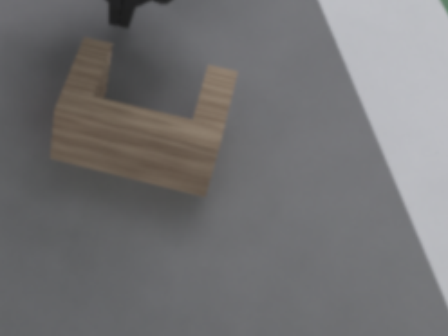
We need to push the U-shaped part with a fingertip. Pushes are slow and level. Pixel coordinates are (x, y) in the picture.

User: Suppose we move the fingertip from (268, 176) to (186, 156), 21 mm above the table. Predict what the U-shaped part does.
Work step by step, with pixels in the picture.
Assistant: In the picture, it goes mostly left.
The center of mass is at (140, 123). Projected to the push's height, it's at (141, 116).
The push's line passes below the center of mass.
Pushing left, below the center of mass, turns it clockwise.
Answer: It slides, and turns clockwise by about 10° (seen from above).
